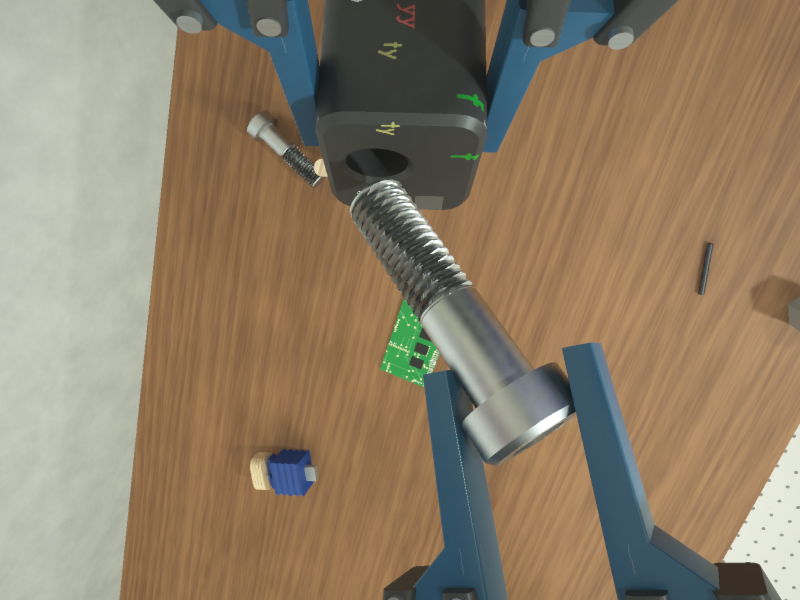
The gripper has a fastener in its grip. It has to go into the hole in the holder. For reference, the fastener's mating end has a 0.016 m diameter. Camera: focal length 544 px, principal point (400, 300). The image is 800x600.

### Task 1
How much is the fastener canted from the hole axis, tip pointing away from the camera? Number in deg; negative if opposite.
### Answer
15

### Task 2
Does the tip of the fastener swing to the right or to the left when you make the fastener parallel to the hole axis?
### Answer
Right

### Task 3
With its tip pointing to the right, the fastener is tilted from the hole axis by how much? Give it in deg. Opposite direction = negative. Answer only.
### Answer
-31

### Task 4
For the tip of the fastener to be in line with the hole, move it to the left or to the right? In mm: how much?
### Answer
Right, 0.1 mm

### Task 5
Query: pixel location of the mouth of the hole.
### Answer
(376, 167)

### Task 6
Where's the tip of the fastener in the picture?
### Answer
(375, 200)

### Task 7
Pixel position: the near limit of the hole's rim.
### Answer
(377, 151)

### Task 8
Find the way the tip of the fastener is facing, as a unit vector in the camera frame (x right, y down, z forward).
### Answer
[-0.50, -0.77, 0.39]

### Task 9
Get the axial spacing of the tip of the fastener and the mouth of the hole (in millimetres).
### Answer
9.4 mm

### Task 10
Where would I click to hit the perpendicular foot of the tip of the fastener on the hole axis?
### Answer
(375, 199)

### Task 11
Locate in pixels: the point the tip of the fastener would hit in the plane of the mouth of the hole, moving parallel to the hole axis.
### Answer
(376, 167)

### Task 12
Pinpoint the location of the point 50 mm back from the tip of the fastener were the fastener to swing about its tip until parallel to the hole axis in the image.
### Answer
(367, 393)
